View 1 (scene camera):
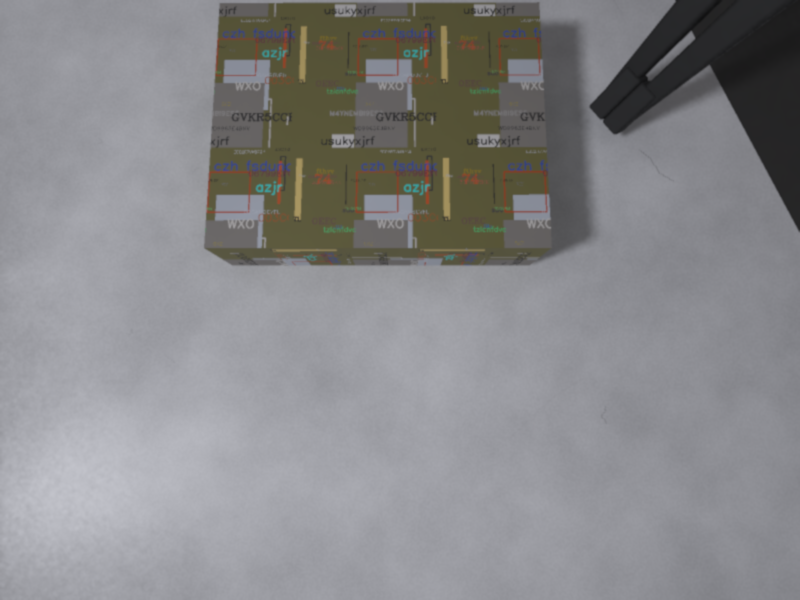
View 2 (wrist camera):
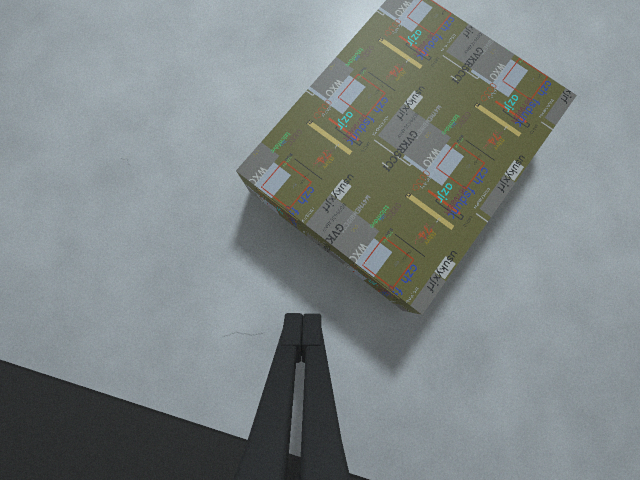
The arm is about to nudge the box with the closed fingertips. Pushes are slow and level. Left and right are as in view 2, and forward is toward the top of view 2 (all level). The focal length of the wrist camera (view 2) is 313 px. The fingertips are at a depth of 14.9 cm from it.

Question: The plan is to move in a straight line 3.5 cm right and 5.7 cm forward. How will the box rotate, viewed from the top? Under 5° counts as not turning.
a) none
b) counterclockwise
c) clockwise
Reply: a
